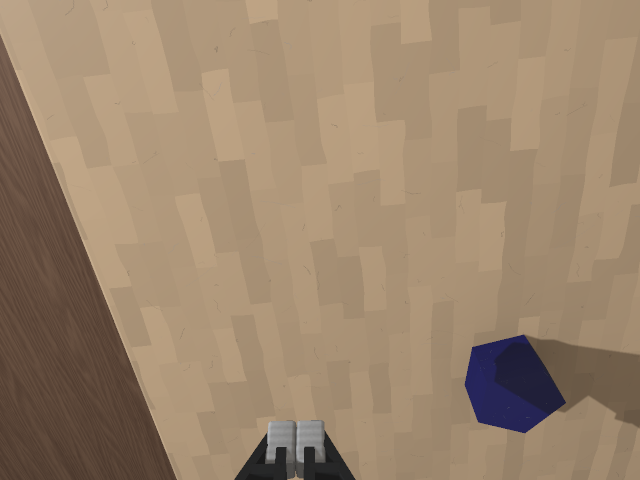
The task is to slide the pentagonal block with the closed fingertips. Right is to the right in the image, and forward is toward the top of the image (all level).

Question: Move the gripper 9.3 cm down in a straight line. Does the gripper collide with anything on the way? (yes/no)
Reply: yes
